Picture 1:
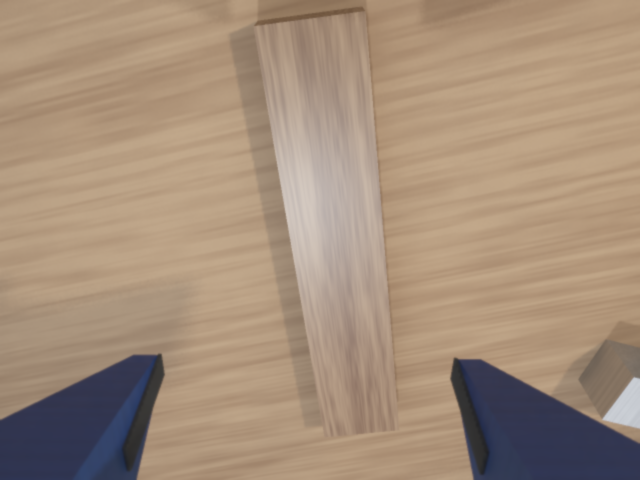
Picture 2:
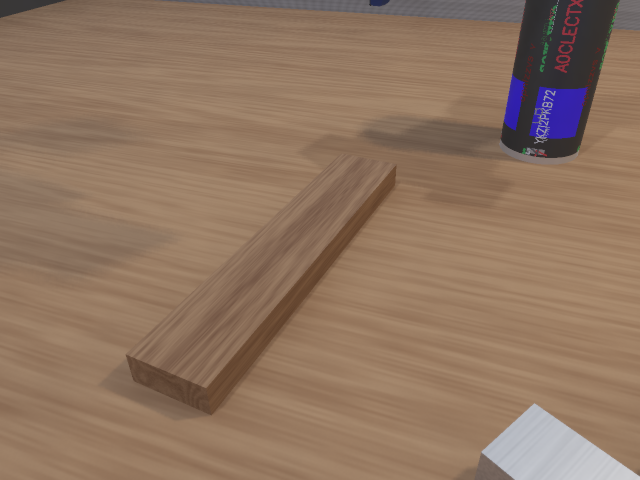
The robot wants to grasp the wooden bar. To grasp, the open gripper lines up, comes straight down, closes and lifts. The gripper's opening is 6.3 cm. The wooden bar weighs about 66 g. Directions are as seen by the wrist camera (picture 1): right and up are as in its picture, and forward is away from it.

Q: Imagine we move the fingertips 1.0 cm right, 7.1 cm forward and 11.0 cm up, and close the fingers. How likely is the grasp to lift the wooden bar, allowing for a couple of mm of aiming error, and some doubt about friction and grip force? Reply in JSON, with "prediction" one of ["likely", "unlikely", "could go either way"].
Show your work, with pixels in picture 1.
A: Open fingertips: (251, 0) and (433, 4)
Their height above the table: 0.5 cm
Way in: clear.
The fingers overlap it by 1.0 cm from their tips.
They only catch its edge, so the first finger pushes it aside.
Answer: {"prediction": "unlikely"}

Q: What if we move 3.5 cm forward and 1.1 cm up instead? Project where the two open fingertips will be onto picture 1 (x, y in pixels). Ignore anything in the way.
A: (199, 298) and (423, 301)

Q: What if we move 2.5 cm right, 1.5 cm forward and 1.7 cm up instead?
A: (281, 281) and (537, 285)
